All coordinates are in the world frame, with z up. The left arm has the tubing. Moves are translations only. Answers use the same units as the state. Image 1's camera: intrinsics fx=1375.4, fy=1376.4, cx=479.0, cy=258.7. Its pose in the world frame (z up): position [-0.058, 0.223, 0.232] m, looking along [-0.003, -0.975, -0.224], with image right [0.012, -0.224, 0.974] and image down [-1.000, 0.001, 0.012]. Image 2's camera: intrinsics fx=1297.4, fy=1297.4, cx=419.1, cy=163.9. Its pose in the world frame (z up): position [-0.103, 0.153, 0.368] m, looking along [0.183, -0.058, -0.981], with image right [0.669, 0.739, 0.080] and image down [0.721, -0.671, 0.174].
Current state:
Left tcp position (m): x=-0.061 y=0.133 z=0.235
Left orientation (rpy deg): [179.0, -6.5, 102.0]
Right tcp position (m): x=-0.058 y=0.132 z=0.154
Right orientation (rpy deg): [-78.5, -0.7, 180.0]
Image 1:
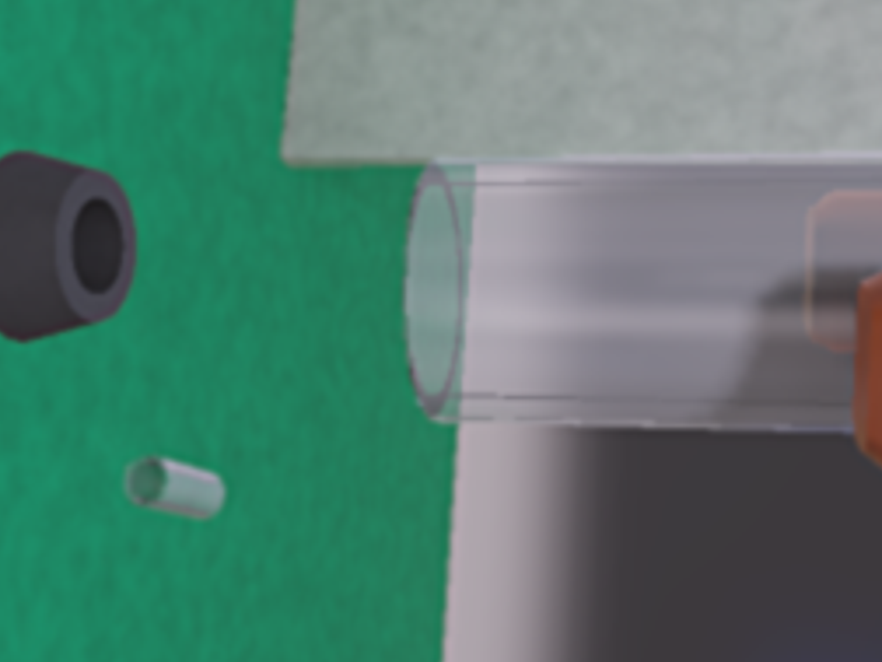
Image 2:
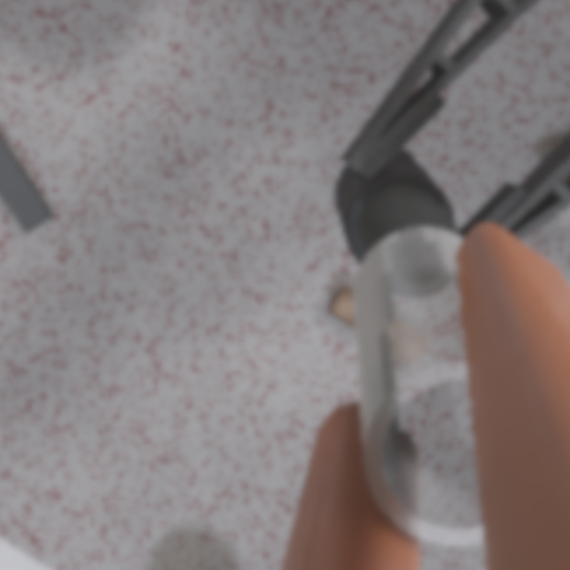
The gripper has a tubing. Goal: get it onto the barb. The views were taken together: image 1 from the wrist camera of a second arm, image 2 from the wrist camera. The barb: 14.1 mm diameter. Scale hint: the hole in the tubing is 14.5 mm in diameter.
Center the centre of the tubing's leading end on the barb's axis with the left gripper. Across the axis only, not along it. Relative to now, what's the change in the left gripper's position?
x=0.003 y=0.001 z=0.000
